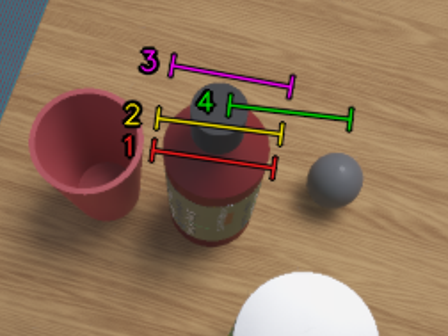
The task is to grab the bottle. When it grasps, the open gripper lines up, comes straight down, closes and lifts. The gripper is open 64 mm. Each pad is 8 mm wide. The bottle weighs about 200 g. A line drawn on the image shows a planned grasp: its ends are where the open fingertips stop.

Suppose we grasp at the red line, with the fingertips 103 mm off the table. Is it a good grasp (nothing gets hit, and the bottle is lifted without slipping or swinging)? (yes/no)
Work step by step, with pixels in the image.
Open fingertips: [153, 150] and [273, 168]
Way in: clear.
The fingers overlap it by 26 mm from their tips.
They meet a corner or a slope.
That's too steep for friction to hold.
Answer: no
